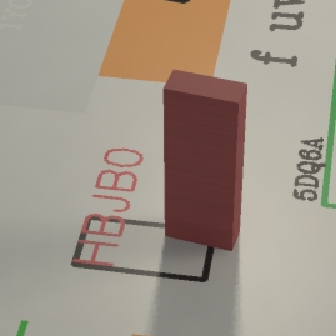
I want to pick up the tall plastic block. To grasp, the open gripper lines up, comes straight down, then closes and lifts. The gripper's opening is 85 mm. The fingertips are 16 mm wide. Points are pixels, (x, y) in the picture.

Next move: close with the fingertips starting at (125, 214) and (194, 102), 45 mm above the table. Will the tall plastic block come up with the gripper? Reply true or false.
true
